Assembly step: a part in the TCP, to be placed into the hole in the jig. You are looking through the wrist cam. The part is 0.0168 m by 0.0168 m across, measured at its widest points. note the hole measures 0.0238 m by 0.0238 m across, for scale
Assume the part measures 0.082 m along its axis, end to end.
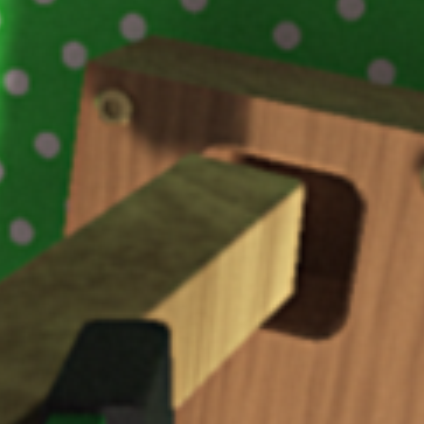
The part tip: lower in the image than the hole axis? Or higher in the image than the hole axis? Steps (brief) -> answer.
Leading end at (240, 223), hole at (270, 243)
Gap along the axis ≈ 12.8 mm
Pushed straight in, it lands at (267, 200)
Its miss has a component of 43.2 px up in the image
Scale that way ≈ 6.84 px/mm
Offset = 43.2 / 6.84 = 6.3 mm
=> Higher
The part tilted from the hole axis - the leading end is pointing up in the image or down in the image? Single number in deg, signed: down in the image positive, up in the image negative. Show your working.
Leading end at (240, 223)
50 mm back along its center line: (38, 389)
If it were straight, that would be at (94, 350)
The difference has a component of 46.5 px down in the image
At about 9.23 px/mm, that's 46.5 / 9.23 = 5.0 mm
Its tail end leans asin(5.0 / 50) = 6° that way, so its leading end points up in the image
=> -6
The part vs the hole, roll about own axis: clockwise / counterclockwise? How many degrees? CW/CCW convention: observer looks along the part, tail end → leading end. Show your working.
Across its leading end, its midline runs from (186, 209) to (296, 238)
Matched to the hole, that would run from (186, 208) to (295, 239)
So it's rolled about 1° counterclockwise
=> 1° counterclockwise
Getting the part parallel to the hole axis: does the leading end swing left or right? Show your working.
Leading end at (240, 223)
50 mm back along its center line: (38, 389)
If it were straight, that would be at (94, 350)
The difference has a component of 61.1 px left
At about 9.14 px/mm, that's 61.1 / 9.14 = 6.7 mm
Its tail end leans asin(6.7 / 50) = 8° that way, so its leading end points right
=> Left
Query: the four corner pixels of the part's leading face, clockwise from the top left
(191, 153), (302, 182), (289, 292), (182, 262)
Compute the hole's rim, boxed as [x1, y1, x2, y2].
[180, 145, 365, 340]
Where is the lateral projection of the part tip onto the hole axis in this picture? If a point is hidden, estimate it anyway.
(244, 269)
